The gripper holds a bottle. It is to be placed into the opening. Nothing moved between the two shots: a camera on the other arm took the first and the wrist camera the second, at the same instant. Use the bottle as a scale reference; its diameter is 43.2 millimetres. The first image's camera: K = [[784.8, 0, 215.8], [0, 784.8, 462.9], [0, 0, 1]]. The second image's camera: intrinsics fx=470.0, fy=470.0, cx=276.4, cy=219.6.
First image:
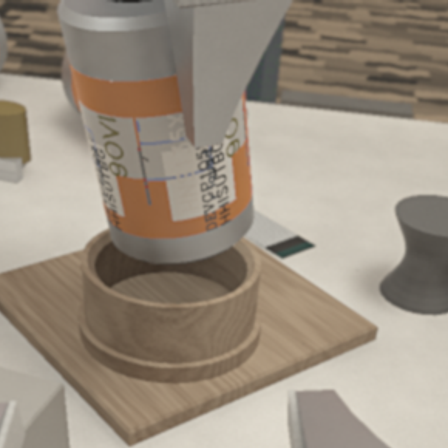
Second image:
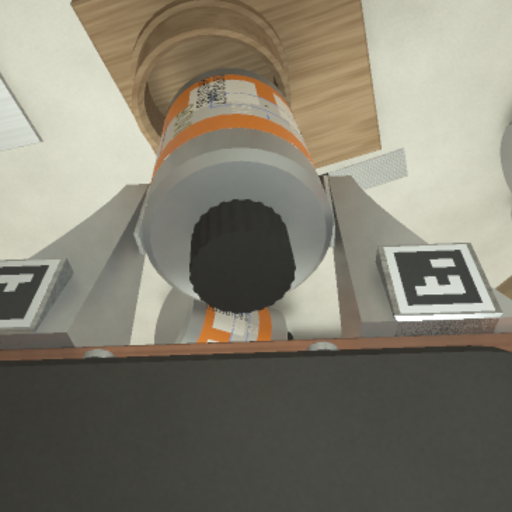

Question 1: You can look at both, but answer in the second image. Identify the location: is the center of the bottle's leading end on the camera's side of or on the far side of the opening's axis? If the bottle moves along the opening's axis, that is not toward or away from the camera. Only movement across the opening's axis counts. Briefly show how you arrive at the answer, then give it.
The second image: leading end at (230,130), opening at (213,107)
The first image: leading end at (182,226), opening at (171,258)
Let g be the gap along the axis, d the offset away from the second image's camera, and s the offset to the right in the second image
s ≈ 4.9 mm
In the second image it looks 7.9 mm out along the axis: 0.5 g + 0.87 d - 0.03 s = 7.9
In the first image it looks 9.3 mm out along the axis: 0.88 g + 0.16 d + 0.45 s = 9.3
Solving: g = 7.1 mm, d = 5.2 mm
Answer: Far side

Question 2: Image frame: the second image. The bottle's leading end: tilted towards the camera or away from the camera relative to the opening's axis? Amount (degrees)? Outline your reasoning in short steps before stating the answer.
Leading end at (230,130)
50 mm back along its center line: (237,207)
If it were straight, that would be at (242,235)
The difference has a component of 26.0 px towards the camera
At about 2.84 px/mm, that's 26.0 / 2.84 = 9.2 mm
Its back end leans asin(9.2 / 50) = 11° that way, so its leading end points away from the camera
Answer: Away, 11°
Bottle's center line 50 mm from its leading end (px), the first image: (154,50)
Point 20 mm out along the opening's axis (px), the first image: (172,194)
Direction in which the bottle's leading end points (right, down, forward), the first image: [0.11, 0.66, 0.74]
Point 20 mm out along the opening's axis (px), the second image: (216,140)
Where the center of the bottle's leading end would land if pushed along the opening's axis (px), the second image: (229,119)
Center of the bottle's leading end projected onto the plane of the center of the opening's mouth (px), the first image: (182,248)

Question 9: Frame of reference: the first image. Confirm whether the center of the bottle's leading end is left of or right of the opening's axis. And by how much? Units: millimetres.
Right, 3.1 mm

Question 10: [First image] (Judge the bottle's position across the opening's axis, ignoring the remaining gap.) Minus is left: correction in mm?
-3.1 mm
